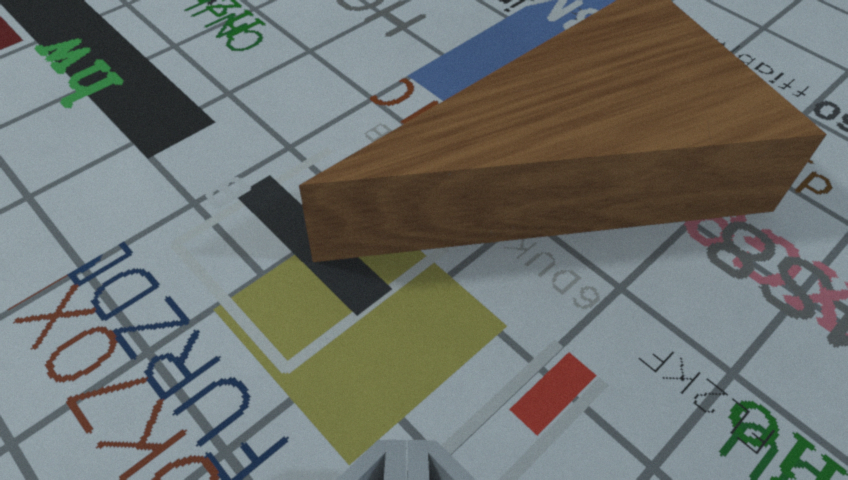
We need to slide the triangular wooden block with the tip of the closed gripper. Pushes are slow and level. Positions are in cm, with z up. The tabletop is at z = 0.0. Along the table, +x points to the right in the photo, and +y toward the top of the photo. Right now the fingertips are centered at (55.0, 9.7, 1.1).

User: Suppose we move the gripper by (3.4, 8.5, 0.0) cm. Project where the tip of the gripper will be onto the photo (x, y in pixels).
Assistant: (555, 115)

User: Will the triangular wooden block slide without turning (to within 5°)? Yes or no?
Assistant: No

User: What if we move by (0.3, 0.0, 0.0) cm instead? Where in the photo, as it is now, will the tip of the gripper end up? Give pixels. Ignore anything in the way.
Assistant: (425, 467)

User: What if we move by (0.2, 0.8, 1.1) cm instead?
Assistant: (423, 395)
